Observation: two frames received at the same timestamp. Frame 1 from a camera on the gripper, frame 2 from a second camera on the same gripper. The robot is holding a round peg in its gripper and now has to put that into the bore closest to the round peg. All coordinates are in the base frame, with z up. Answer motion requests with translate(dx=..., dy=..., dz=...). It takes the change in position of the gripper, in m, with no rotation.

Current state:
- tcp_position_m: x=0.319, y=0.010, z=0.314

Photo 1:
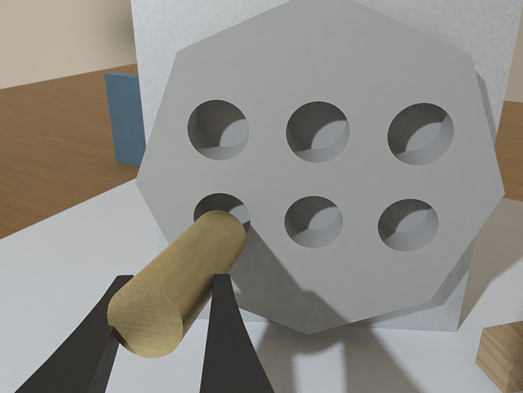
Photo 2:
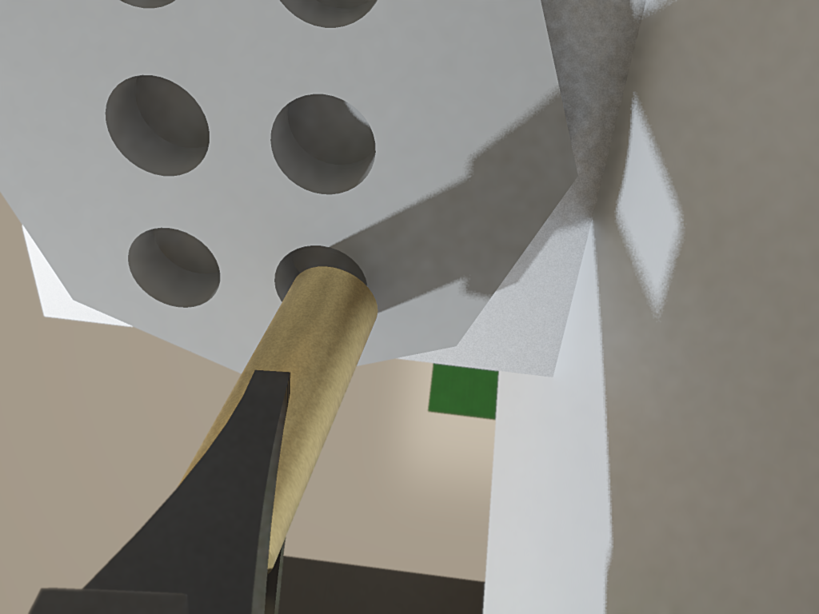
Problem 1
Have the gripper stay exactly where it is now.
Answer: translate(dx=0.000, dy=0.000, dz=0.000)
